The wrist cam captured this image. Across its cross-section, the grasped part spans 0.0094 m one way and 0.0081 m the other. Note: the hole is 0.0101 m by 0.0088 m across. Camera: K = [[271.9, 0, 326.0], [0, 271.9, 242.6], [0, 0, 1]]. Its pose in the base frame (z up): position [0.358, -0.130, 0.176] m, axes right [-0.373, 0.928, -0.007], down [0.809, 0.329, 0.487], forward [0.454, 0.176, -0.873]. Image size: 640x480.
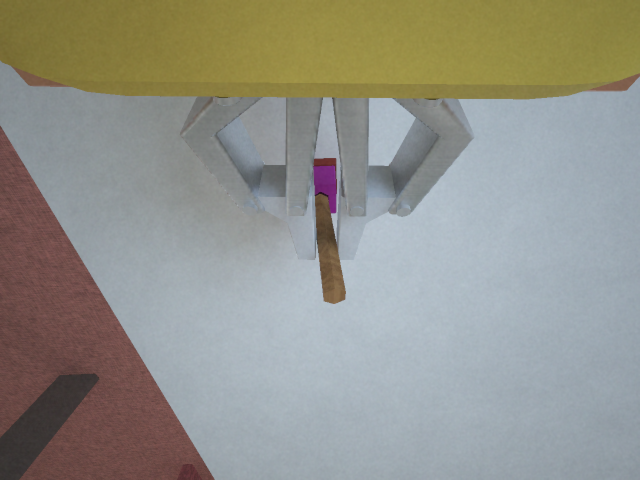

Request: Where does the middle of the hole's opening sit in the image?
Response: (321, 199)
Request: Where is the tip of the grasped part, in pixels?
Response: (320, 201)
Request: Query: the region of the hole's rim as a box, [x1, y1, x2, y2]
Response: [313, 192, 328, 206]
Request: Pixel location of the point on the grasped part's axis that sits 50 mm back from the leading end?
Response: (330, 269)
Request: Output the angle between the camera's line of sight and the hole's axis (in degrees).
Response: 29.1°
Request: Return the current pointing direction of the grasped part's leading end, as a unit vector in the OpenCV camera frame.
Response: [-0.10, -0.66, 0.74]
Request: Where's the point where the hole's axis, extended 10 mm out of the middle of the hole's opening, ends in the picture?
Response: (320, 208)
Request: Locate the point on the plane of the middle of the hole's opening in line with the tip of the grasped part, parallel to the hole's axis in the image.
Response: (320, 190)
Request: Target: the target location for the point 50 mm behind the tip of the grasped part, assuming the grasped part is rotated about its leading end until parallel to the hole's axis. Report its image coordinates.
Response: (317, 263)
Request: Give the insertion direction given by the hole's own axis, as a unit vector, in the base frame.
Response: [-0.14, -0.06, -0.99]
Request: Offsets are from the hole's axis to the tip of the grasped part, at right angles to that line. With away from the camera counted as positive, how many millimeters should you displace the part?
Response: 6 mm
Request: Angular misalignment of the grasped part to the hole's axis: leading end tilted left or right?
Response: left
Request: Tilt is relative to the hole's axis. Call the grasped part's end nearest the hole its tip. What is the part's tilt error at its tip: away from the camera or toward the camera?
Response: The tip is off by 3.5° toward the camera.
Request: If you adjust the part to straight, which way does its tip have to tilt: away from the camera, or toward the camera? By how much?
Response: Away from the camera, 3.5 degrees
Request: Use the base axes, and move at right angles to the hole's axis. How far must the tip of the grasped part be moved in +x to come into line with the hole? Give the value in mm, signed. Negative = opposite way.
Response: +5
